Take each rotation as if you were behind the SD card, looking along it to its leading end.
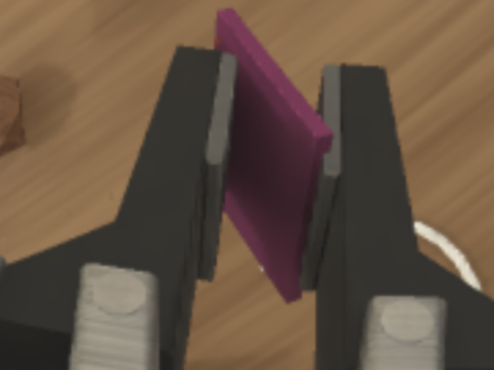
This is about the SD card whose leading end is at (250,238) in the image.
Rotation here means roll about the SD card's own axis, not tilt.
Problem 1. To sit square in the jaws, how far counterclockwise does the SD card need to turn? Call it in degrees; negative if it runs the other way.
-32
